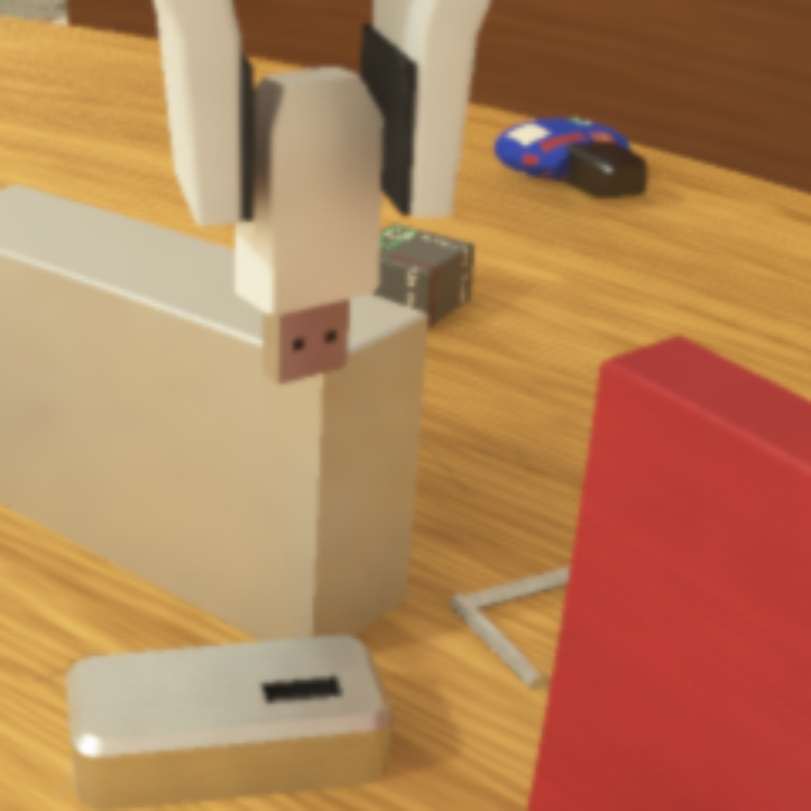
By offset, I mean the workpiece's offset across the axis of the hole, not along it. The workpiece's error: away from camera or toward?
Away from the camera.
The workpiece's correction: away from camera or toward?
Toward the camera.
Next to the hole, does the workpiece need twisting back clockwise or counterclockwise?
clockwise
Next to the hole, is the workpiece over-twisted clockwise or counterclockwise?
counterclockwise
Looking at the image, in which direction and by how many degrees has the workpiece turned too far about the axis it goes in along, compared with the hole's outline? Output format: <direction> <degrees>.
counterclockwise 22
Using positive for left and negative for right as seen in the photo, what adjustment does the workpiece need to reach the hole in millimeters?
-1 mm
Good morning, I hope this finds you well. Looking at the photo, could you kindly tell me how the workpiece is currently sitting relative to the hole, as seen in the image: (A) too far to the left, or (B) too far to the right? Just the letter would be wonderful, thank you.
A
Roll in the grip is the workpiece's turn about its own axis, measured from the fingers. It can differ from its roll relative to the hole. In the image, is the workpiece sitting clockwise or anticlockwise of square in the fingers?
anticlockwise
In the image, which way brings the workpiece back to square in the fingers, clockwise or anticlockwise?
clockwise
